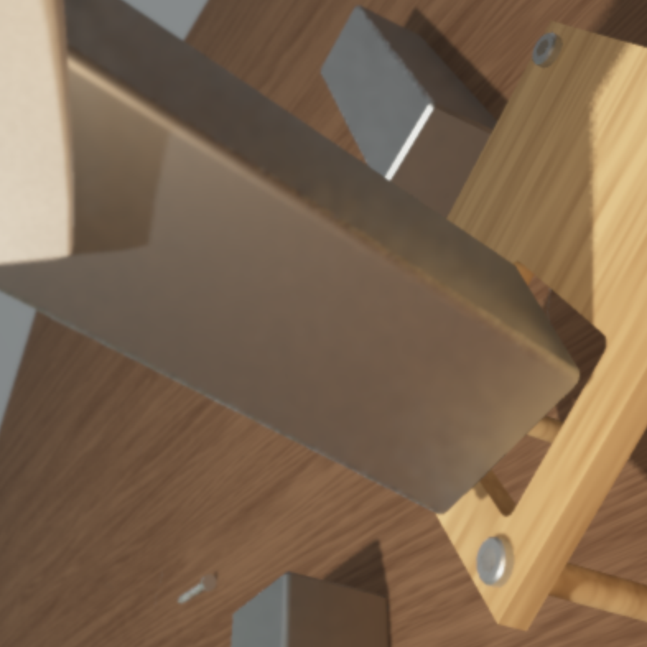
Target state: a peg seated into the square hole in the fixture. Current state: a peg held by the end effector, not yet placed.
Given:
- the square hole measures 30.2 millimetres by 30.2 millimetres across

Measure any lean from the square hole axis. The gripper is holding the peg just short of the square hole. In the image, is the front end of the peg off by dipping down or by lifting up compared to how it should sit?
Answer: down

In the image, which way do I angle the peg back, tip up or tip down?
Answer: Tip up

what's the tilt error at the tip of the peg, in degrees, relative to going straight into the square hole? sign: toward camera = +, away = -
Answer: -3°

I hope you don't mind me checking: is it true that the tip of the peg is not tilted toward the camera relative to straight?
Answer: Yes

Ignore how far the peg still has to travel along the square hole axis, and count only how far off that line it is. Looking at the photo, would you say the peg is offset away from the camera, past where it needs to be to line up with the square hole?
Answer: Yes

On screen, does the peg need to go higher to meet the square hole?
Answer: Yes

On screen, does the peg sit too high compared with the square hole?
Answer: No

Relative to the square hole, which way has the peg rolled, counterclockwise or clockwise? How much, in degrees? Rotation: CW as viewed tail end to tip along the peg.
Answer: 11 deg clockwise

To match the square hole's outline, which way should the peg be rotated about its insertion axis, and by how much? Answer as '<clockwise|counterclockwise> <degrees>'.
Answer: counterclockwise 11

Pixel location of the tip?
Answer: (483, 384)

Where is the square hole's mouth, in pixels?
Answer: (511, 379)

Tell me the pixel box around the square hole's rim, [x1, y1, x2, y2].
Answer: [431, 257, 611, 522]

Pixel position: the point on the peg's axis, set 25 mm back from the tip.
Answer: (359, 310)

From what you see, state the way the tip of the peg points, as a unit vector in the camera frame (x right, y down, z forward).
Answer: [0.77, 0.51, 0.37]

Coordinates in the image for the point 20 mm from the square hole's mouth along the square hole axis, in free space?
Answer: (403, 339)

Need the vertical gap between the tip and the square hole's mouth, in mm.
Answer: 3.8

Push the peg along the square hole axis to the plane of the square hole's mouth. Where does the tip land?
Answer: (503, 392)

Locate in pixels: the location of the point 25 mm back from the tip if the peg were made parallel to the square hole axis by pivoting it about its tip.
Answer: (344, 334)

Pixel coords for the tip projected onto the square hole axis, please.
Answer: (491, 371)
